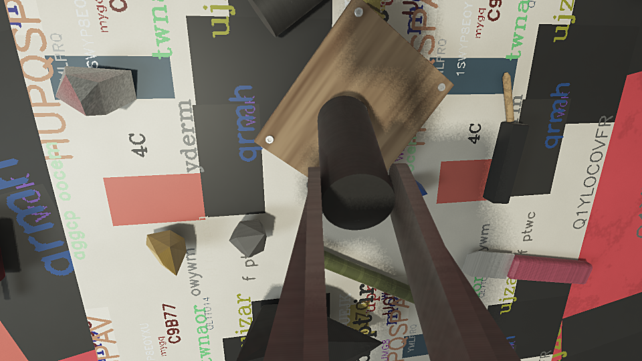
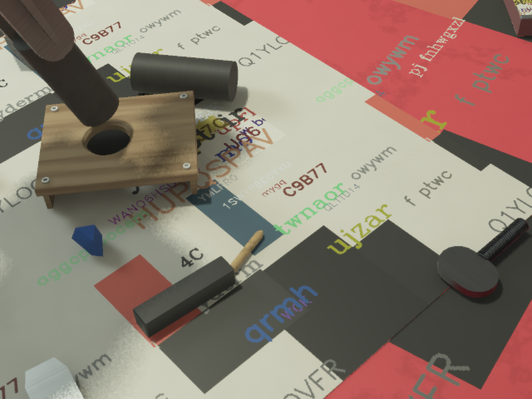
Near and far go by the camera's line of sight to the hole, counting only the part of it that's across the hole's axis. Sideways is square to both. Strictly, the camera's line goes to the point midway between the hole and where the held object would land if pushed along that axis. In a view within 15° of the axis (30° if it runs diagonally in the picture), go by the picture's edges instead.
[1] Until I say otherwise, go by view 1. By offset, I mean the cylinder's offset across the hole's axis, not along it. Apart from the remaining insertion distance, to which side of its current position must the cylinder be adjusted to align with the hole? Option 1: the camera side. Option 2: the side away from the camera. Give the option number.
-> 2
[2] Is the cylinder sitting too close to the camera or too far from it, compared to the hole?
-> Too close
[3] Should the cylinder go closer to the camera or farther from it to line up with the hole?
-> Farther
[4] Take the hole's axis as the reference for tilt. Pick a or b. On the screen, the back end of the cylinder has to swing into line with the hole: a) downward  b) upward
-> b
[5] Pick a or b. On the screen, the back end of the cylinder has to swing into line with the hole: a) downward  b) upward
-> b
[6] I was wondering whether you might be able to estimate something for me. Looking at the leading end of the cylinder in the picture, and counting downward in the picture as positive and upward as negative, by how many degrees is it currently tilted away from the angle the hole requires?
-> -20°
